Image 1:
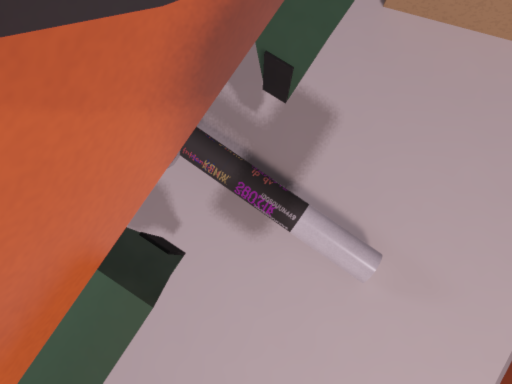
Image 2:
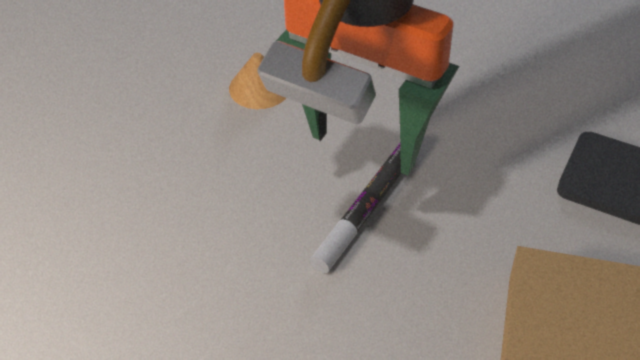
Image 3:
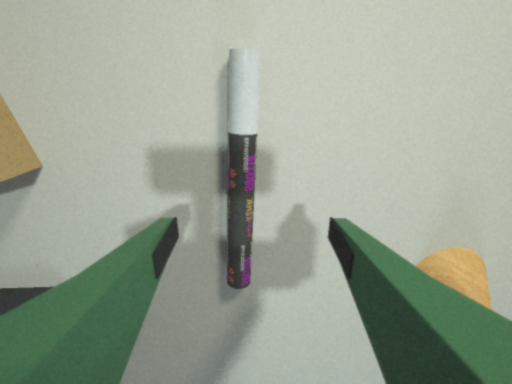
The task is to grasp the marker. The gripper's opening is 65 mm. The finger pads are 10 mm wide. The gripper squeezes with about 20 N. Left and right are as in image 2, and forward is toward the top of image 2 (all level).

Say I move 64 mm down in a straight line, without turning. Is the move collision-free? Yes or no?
No
